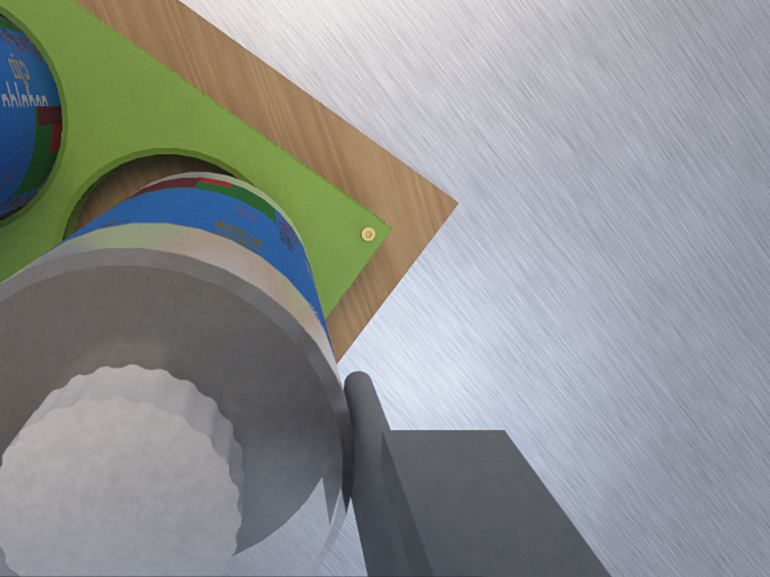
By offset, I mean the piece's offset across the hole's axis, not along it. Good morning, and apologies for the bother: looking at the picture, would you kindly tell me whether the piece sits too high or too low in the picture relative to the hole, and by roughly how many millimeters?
Too low, by 2.8 mm
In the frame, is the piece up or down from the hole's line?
It's down from the line in the frame.
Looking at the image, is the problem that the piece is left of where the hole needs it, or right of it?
It's right of it.
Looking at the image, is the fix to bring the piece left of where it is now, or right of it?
The fix is to bring it left.
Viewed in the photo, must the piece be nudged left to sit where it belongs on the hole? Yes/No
Yes
